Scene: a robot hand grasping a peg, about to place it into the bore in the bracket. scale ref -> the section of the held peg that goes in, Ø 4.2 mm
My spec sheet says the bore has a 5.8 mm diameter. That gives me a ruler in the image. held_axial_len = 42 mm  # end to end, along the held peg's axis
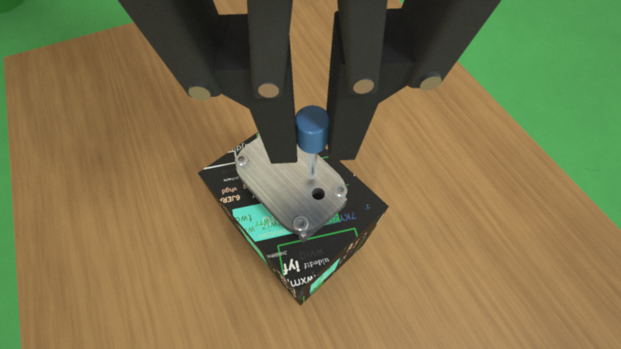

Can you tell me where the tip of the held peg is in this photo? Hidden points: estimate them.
[311, 175]
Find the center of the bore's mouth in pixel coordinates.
[318, 193]
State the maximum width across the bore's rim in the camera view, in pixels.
13
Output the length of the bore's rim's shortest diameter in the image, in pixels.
12
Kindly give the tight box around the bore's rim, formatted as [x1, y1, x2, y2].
[311, 187, 324, 199]
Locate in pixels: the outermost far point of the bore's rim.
[318, 187]
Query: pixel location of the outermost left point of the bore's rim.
[311, 193]
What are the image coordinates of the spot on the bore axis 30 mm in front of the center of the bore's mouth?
[321, 158]
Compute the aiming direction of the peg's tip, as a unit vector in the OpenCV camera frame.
[0.00, 0.41, 0.91]
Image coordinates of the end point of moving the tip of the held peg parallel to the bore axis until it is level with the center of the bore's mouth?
[311, 178]
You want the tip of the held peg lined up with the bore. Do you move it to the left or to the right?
Right
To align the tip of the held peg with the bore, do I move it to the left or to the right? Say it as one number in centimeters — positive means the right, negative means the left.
0.34
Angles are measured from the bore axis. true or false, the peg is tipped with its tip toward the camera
false
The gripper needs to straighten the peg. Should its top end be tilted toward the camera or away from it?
away
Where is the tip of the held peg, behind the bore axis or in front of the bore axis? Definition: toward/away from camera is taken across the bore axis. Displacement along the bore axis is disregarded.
Behind
